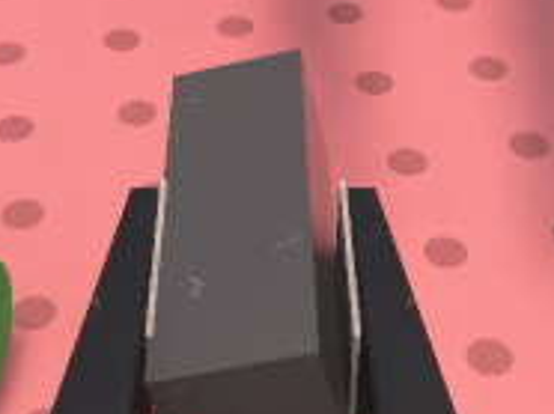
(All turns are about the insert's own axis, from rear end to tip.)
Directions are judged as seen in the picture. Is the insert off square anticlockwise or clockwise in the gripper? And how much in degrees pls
Anticlockwise, 14°
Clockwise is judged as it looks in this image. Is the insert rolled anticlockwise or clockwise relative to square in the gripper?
Anticlockwise
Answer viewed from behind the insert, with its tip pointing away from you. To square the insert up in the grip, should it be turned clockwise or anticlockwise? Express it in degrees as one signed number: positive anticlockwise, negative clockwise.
-14
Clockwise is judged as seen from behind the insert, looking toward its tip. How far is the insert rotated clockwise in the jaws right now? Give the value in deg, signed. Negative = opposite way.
-14
